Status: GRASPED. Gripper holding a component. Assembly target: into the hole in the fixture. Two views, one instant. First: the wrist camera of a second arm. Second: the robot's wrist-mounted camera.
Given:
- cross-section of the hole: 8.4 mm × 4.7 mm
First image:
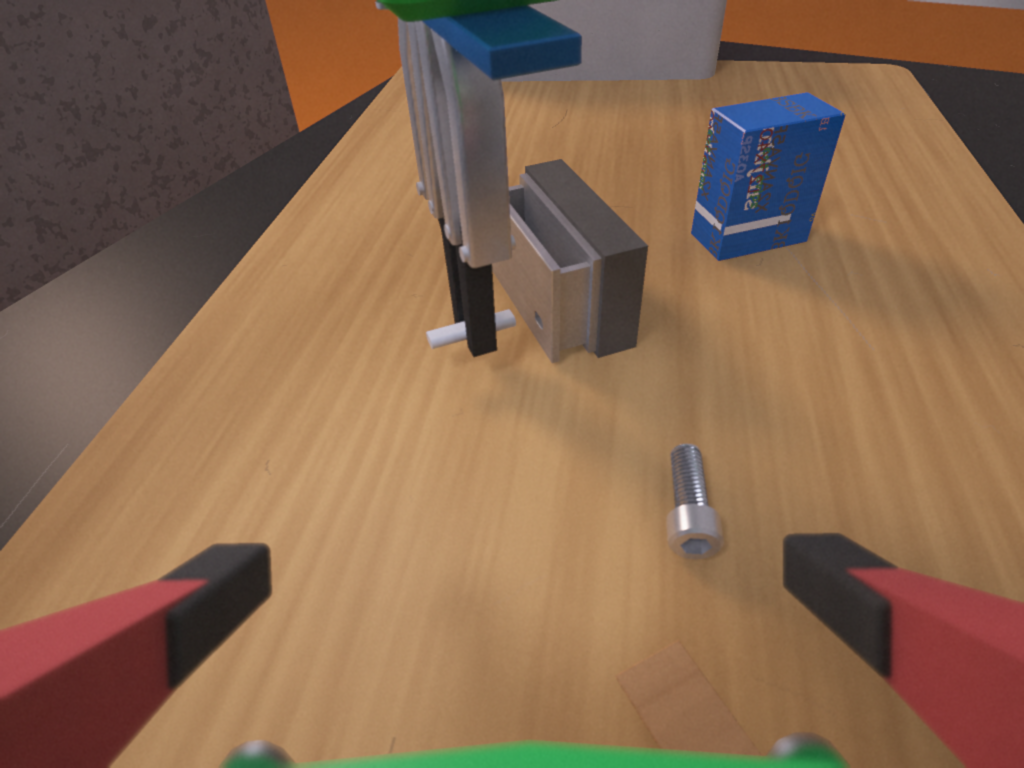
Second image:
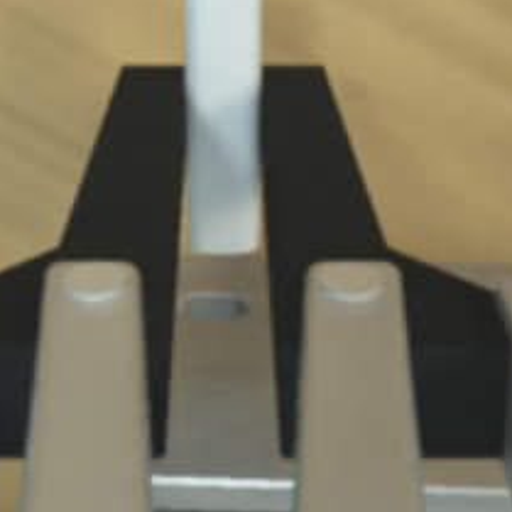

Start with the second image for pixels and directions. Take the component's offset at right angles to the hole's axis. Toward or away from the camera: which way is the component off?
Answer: Toward the camera
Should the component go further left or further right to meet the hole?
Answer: left
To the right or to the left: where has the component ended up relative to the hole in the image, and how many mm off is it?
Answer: To the right, 0.8 mm
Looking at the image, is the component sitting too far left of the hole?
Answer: No
